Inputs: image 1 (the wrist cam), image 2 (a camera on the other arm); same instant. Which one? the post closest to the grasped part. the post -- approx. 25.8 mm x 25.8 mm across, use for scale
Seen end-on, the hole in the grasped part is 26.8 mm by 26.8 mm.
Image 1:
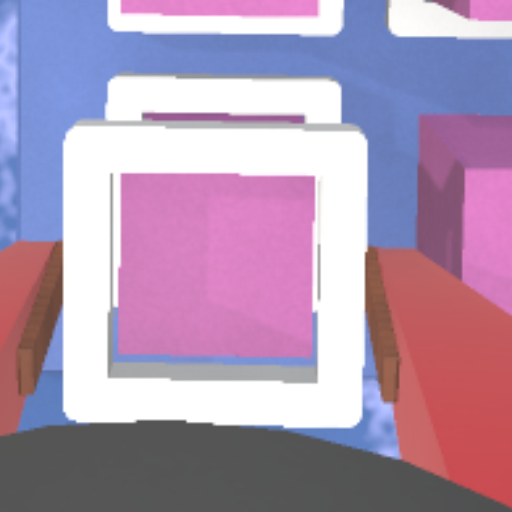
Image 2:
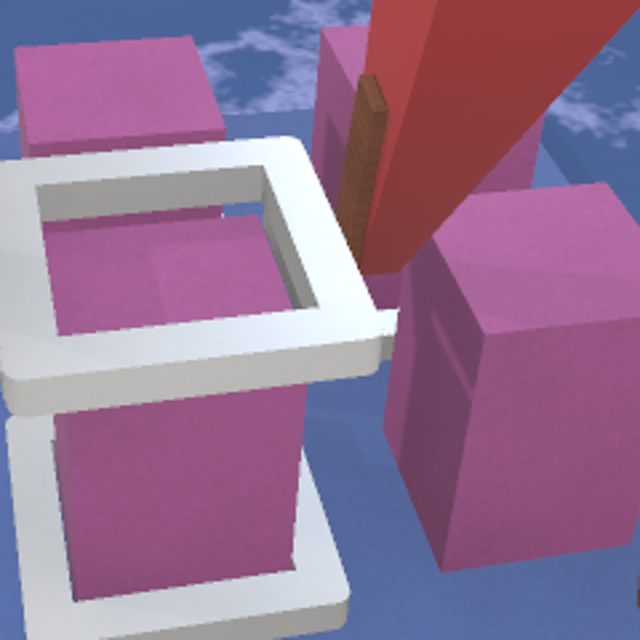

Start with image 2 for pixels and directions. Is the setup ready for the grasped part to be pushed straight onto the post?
Yes. It's lined up and straight, so slide it straight on.
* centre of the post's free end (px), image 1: x=216, y=260
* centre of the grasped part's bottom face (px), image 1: x=215, y=264
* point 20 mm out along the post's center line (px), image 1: x=210, y=316
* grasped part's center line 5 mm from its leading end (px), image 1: x=214, y=277
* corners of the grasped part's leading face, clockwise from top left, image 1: x=72, y=118, x=364, y=123, x=357, y=409, x=70, y=402
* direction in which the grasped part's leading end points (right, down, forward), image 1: [0.02, -0.06, 1.00]
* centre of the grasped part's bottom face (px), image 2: x=169, y=280
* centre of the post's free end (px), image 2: x=169, y=291
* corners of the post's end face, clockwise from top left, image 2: x=42, y=233, x=257, y=214, x=310, y=354, x=65, y=382
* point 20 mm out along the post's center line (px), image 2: x=170, y=139
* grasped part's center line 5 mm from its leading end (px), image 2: x=169, y=244
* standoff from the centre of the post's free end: 0.0015 m
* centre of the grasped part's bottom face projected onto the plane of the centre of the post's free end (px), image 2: x=169, y=291
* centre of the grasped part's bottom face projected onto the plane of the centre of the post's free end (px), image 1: x=216, y=260
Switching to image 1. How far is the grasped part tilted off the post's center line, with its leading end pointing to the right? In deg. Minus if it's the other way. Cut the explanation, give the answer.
0.5
